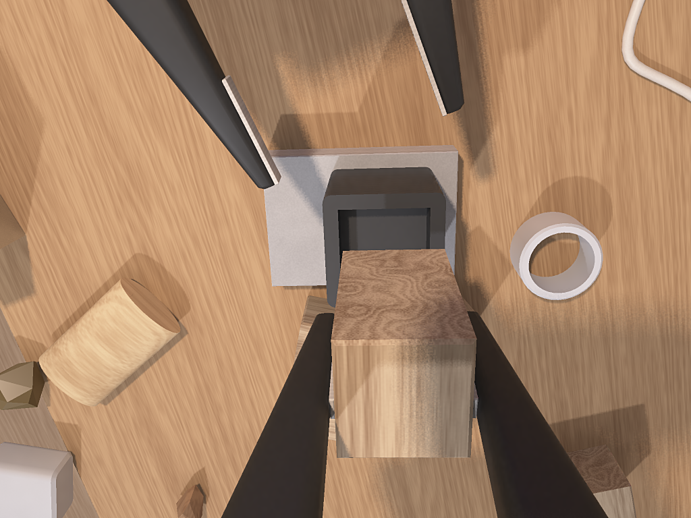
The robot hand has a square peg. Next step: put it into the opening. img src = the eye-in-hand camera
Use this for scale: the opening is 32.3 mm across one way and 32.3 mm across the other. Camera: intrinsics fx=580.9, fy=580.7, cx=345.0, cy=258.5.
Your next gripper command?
Move the square peg 1.9 mm to the left and 4.4 mm nearer to the camera. Then slide it straight in.
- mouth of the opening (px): (384, 252)
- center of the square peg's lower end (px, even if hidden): (393, 295)
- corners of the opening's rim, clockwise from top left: (337, 209), (430, 207), (429, 293), (341, 294)
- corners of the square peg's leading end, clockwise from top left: (346, 252), (441, 250), (439, 335), (349, 336)
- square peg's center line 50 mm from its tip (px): (401, 382)
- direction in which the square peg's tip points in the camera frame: [0.04, -0.35, 0.94]
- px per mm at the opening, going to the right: 2.8
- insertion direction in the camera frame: [0.04, -0.35, 0.94]
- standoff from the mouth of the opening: 28.2 mm
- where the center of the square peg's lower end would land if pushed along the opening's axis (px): (390, 263)
